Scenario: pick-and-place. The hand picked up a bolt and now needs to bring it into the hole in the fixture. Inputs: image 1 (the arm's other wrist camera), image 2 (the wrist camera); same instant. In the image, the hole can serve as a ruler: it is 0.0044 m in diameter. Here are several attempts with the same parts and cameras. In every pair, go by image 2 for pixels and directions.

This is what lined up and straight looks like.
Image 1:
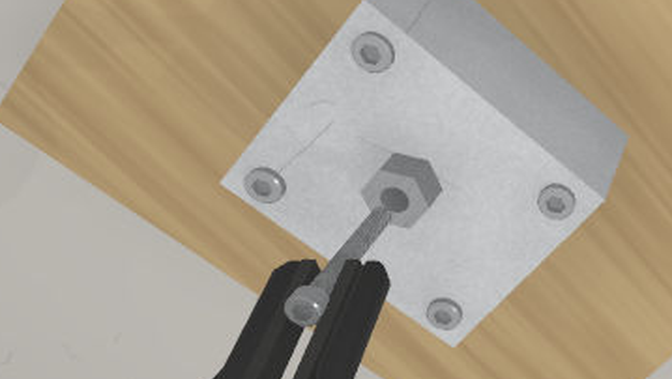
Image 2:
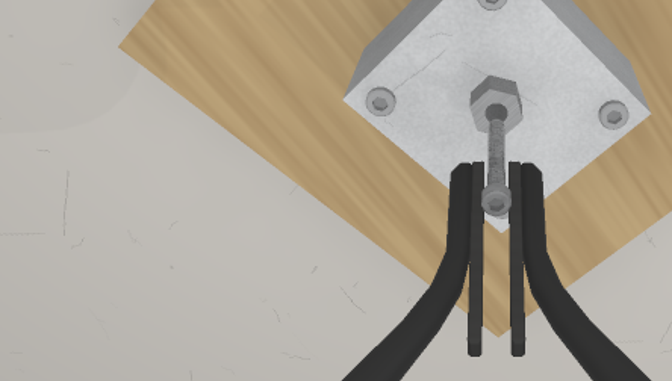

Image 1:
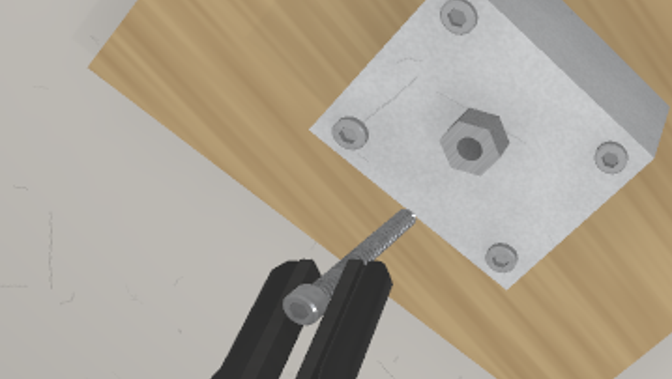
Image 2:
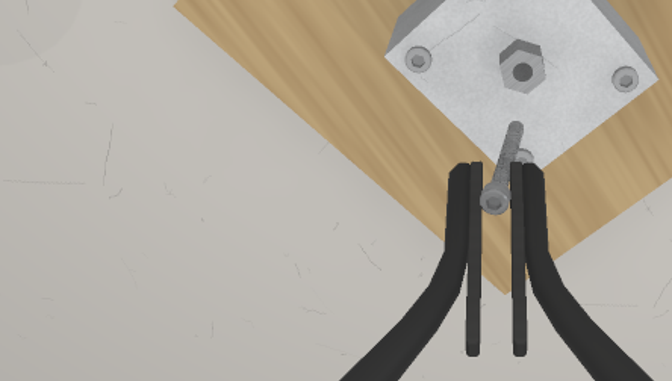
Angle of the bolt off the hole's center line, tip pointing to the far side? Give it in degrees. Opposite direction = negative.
+1

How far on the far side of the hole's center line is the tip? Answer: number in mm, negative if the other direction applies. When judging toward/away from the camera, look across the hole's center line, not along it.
+0.3
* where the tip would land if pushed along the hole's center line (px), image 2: (513, 74)
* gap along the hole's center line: 25.7 mm

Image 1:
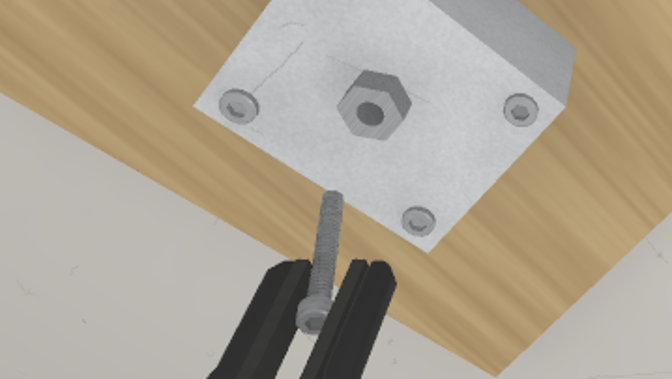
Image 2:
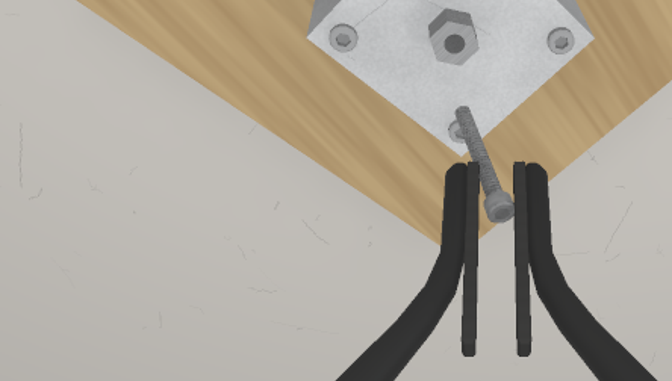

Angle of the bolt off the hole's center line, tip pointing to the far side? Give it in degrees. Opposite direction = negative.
-8

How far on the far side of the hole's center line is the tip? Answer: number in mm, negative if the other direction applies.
+2.3
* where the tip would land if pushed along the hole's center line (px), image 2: (453, 54)
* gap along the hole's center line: 23.5 mm

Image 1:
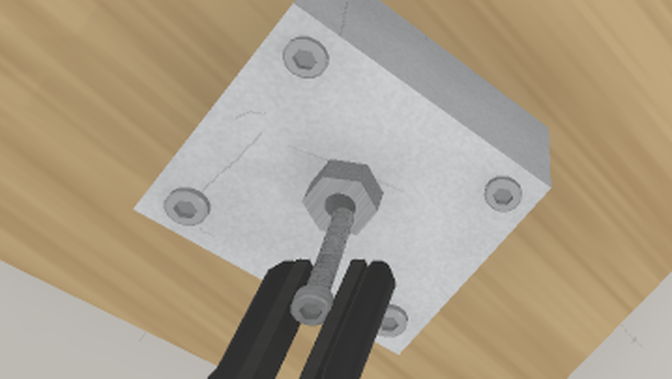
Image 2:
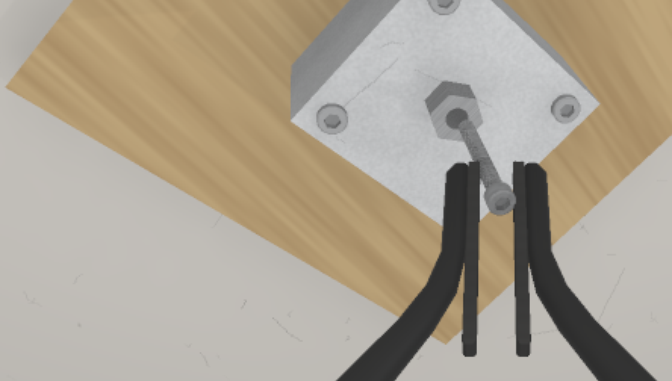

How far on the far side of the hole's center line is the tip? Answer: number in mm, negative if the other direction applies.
+0.4
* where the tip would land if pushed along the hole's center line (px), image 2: (462, 118)
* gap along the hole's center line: 3.4 mm

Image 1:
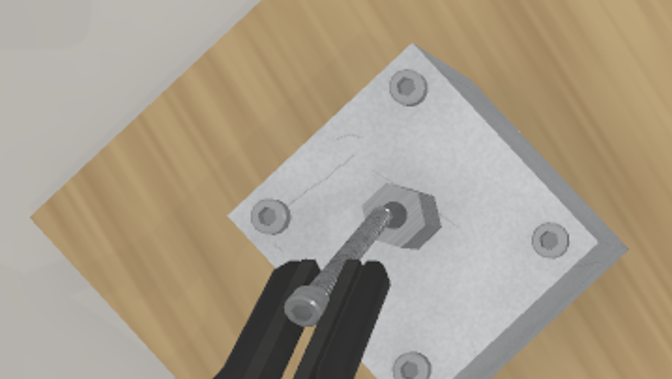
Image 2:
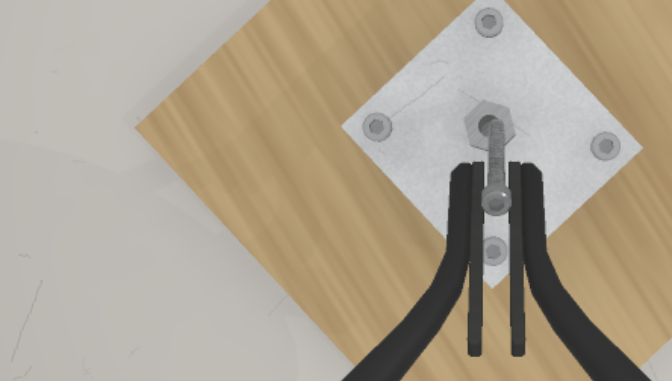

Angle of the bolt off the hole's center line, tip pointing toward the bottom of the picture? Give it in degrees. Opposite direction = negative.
-31

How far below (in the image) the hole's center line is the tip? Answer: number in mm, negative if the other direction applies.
+0.5
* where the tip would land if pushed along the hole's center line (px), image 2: (497, 128)
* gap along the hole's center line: 7.1 mm
